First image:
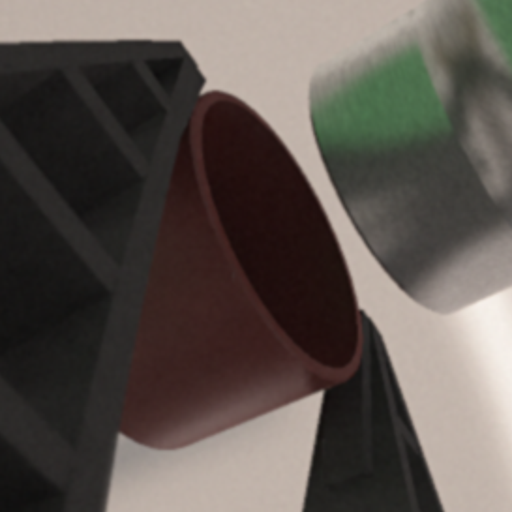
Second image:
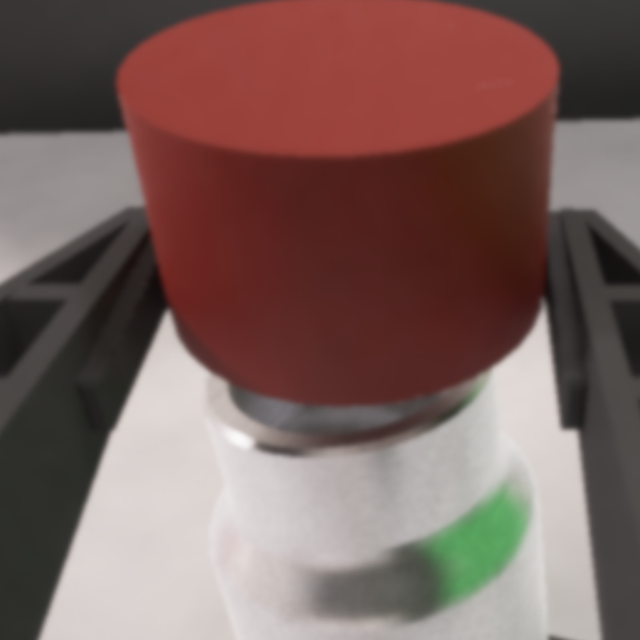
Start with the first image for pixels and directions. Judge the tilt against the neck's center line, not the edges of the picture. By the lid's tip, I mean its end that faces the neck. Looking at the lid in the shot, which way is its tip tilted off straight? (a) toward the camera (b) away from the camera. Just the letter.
b
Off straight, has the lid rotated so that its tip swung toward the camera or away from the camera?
Away from the camera
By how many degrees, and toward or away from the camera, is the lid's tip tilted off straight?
7 degrees, away from the camera.
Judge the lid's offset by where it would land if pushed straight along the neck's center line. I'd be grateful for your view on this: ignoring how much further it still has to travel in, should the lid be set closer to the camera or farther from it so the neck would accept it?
farther
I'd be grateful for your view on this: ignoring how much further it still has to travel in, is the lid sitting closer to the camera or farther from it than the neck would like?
closer
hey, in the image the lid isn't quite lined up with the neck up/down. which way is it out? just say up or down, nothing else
up
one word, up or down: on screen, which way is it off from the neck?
up
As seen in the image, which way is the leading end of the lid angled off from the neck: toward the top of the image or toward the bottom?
bottom
